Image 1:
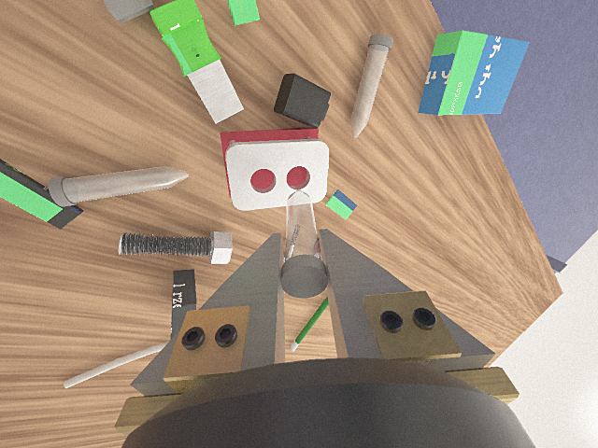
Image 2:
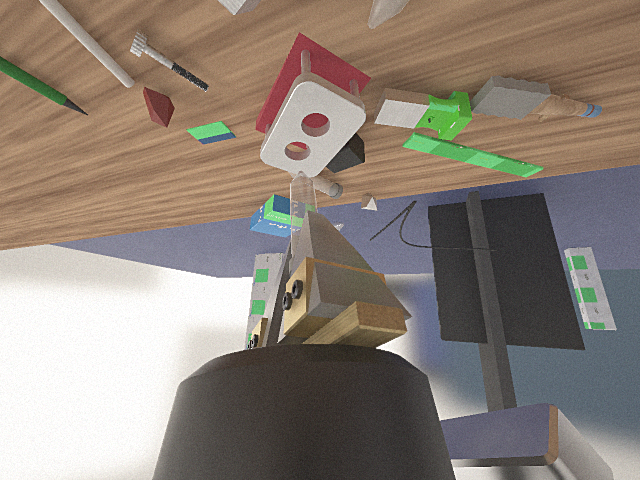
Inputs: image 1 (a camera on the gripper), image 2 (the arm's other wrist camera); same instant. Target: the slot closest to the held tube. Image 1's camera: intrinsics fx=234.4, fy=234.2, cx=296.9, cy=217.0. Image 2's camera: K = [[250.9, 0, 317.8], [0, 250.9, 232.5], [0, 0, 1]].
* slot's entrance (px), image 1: (298, 178)
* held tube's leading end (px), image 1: (298, 192)
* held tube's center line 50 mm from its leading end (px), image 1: (302, 246)
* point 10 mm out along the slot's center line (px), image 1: (302, 183)
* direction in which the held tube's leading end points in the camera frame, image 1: [-0.02, -0.55, 0.83]
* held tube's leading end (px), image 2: (301, 173)
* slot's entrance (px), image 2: (297, 151)
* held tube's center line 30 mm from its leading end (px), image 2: (303, 208)
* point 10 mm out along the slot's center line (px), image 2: (297, 163)
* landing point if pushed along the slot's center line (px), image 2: (300, 145)
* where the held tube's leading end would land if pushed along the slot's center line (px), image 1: (290, 179)

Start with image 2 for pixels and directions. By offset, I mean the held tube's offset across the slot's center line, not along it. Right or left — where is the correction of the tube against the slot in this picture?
Left

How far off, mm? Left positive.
-2 mm

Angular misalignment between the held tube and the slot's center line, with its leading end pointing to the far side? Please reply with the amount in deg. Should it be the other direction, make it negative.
+13.7

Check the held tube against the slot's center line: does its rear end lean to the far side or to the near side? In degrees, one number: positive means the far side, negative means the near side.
-13.7

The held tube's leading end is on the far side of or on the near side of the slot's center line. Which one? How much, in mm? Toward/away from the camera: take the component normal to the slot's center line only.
near side, 5 mm

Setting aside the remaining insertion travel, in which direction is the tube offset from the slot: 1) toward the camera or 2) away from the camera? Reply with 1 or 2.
1

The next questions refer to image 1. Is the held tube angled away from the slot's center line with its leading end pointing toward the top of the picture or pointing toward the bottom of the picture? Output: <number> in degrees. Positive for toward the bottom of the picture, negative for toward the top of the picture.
-4.0

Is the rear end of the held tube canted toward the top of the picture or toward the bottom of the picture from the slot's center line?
down
